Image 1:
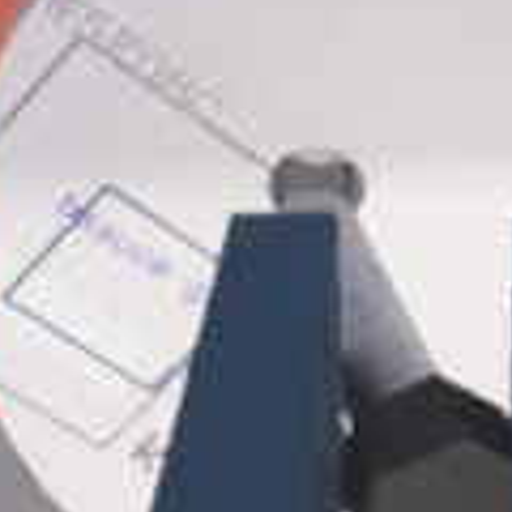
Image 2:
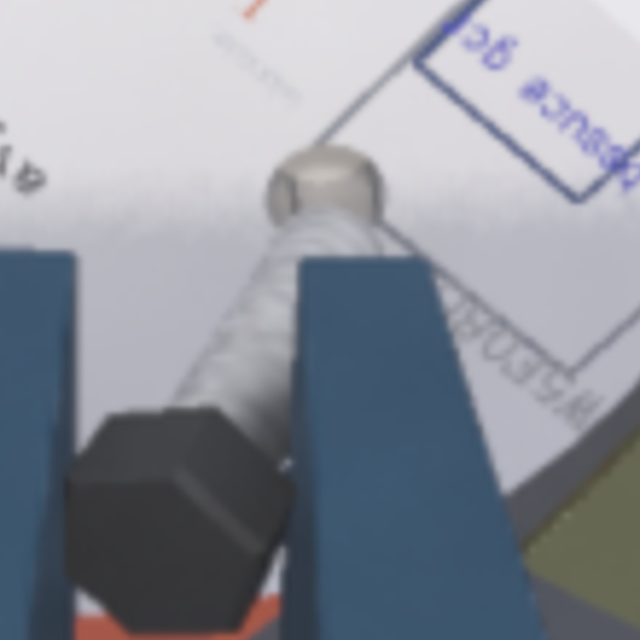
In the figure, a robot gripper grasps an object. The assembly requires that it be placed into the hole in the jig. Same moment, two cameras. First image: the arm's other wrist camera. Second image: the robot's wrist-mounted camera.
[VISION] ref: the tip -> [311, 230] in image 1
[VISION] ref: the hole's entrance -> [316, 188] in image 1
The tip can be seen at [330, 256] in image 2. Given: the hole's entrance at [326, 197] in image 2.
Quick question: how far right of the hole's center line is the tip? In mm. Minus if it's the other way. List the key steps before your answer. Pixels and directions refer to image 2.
Tip at [330, 256], hole at [326, 197]
Gap along the axis ≈ 6.2 mm
Pushed straight in, it lands at [325, 206]
Its miss has a component of 0.9 px left
Scale that way ≈ 16.76 px/mm
Offset = 0.9 / 16.76 = 0.1 mm
Final answer: -0.1
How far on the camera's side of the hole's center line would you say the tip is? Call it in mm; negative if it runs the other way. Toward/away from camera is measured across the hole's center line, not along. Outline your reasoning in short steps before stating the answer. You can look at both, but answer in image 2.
Image 2: tip at [330, 256], hole at [326, 197]
Image 1: tip at [311, 230], hole at [316, 188]
Let g be the gap along the axis, d the offset away from image 2's camera, and s the offset to the right in image 2
s ≈ -0.1 mm
In image 2 it looks 3.4 mm out along the axis: 0.48 g + 0.88 d = 3.4
In image 1 it looks 3.0 mm out along the axis: 0.56 g - 0.81 d + 0.19 s = 3.0
Solving: g = 6.1 mm, d = 0.5 mm
Final answer: -0.5
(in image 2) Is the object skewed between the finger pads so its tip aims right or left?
Right
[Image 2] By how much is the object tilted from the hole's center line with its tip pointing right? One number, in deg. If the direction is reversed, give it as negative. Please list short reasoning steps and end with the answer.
Tip at [330, 256]
20 mm back along its center line: [218, 446]
If it were straight, that would be at [348, 458]
The difference has a component of 128.9 px left
At about 20.53 px/mm, that's 128.9 / 20.53 = 6.3 mm
Its tail end leans asin(6.3 / 20) = 18° that way, so its tip points right
Final answer: 18
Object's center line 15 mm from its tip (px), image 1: [374, 356]
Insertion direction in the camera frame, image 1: [0.00, -0.55, 0.84]
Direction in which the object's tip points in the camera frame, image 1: [-0.32, -0.51, 0.80]
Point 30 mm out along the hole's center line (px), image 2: [353, 495]
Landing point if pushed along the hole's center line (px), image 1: [316, 182]
